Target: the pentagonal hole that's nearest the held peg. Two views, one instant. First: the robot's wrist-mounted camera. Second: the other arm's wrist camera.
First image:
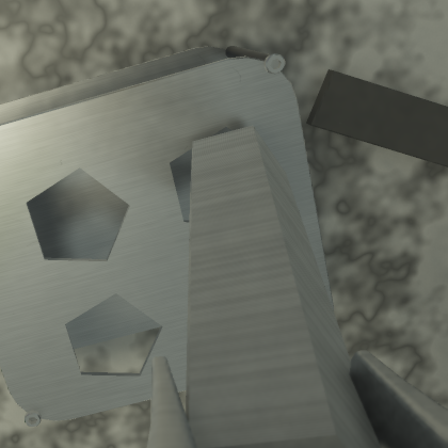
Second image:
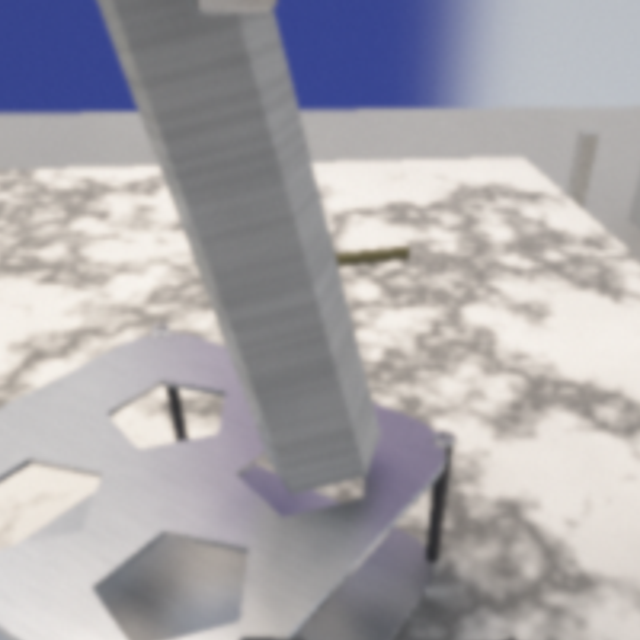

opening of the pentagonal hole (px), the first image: [220, 180]
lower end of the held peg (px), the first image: [232, 170]
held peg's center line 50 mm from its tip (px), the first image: [243, 244]
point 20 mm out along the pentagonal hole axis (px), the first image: [237, 199]
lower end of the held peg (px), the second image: [325, 457]
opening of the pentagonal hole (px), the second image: [305, 472]
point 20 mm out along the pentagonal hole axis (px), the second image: [302, 411]
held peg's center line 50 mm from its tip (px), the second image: [270, 281]
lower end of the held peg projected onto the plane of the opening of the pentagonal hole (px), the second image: [326, 469]
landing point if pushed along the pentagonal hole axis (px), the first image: [229, 167]

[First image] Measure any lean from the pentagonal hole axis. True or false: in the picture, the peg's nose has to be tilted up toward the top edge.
False

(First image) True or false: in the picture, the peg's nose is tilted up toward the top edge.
True

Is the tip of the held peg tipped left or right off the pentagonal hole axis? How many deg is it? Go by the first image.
right, 12°

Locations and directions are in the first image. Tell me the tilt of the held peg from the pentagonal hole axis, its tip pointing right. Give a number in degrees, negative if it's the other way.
+12

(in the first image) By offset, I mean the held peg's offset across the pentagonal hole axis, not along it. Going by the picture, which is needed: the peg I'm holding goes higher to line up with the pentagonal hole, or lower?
lower

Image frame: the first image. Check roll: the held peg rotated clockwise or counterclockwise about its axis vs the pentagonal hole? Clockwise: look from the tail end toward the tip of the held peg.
clockwise

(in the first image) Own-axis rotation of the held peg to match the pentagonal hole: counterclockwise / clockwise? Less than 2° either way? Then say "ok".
counterclockwise

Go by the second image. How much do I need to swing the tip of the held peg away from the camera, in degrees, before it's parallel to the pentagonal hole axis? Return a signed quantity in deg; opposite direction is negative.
+5

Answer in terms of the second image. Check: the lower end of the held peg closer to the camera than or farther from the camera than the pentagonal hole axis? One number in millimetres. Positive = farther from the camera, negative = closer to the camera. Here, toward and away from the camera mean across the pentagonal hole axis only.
+0.7

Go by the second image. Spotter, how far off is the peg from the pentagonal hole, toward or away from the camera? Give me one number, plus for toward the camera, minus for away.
-0.7 mm

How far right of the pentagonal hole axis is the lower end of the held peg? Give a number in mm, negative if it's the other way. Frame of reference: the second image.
+5.5

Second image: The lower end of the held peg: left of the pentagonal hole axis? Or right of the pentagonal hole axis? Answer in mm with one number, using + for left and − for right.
-5.5
